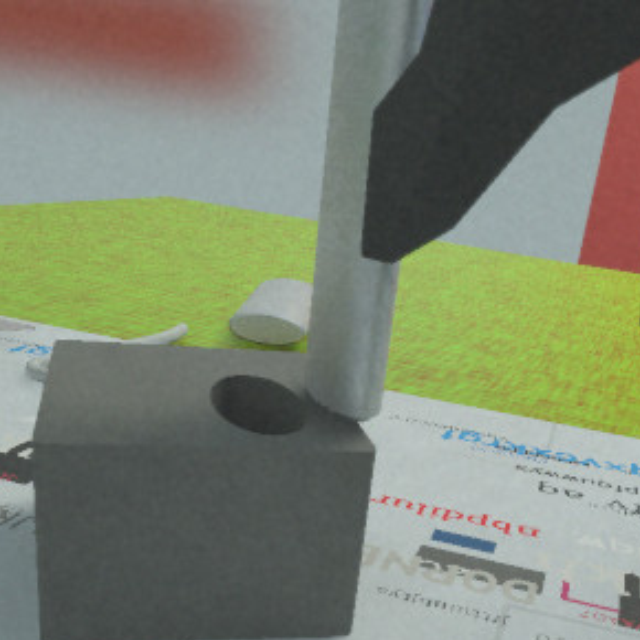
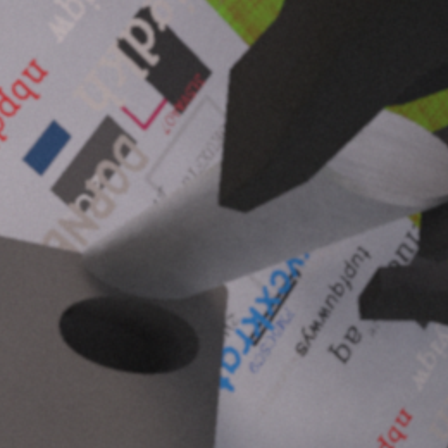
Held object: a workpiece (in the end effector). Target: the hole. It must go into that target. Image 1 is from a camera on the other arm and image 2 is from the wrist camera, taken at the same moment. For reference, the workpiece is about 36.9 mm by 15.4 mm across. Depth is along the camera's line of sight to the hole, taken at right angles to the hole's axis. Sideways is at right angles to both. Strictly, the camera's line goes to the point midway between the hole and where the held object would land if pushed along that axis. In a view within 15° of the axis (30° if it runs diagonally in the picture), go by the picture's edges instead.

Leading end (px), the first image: (340, 396)
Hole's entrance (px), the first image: (258, 402)
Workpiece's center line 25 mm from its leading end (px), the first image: (353, 281)
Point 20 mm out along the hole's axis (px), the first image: (265, 310)
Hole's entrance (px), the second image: (131, 335)
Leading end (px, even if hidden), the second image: (144, 269)
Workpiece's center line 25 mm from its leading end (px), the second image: (185, 250)
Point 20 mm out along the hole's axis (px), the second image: (162, 326)
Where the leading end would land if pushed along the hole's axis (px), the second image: (141, 271)
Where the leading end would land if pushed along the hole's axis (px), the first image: (339, 407)
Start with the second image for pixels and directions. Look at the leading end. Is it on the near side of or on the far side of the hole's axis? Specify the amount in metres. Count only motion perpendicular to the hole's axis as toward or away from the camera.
0.0099 m to the far side
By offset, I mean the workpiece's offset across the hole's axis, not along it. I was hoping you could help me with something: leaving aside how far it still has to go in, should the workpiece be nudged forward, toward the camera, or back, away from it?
forward
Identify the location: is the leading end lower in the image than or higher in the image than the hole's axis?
Higher
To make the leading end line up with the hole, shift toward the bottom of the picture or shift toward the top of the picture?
Down
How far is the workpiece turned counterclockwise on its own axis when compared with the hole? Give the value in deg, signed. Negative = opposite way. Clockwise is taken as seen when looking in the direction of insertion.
0
